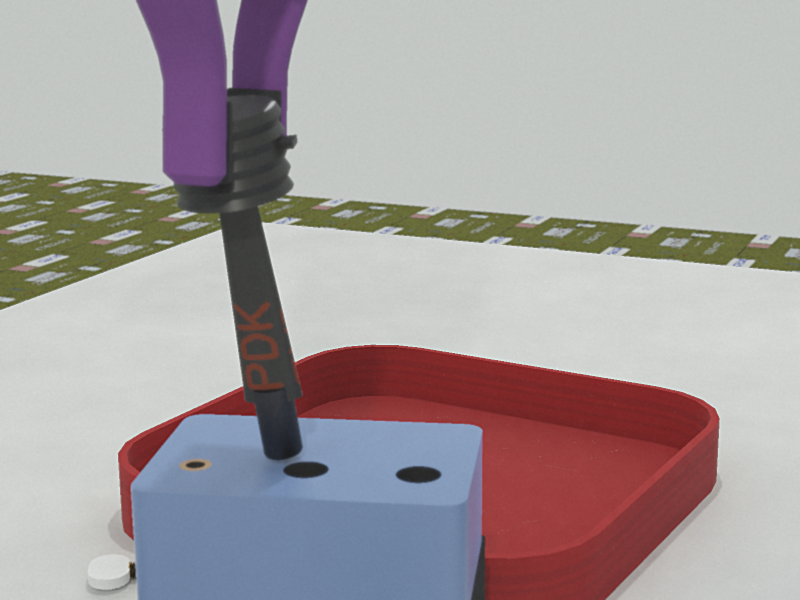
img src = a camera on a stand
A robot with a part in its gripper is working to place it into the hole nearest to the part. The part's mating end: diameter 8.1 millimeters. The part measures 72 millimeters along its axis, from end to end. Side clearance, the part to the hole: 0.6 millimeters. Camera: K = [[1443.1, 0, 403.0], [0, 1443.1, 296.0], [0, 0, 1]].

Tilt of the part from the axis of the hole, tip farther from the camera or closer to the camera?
Farther
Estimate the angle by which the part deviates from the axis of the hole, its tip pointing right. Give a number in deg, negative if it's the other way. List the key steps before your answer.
Tip at (283, 451)
50 mm back along its center line: (240, 220)
If it were straight, that would be at (276, 210)
The difference has a component of 35.6 px left
At about 5.2 px/mm, that's 35.6 / 5.2 = 6.8 mm
Its top leans asin(6.8 / 50) = 8° that way, so its tip points right
Answer: 8
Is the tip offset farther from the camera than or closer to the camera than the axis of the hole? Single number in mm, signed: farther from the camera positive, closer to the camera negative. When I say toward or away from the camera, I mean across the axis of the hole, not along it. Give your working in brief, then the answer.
Tip at (283, 451), hole at (305, 469)
Gap along the axis ≈ 1.8 mm
Pushed straight in, it lands at (283, 459)
Its miss has a component of 11.2 px farther from the camera
Scale that way ≈ 1.81 px/mm
Offset = 11.2 / 1.81 = 6.2 mm
Answer: 6.2
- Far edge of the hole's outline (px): (305, 461)
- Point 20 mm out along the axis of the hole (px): (303, 374)
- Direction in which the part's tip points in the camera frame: [0.13, 0.92, 0.37]
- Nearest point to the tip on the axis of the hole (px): (305, 461)
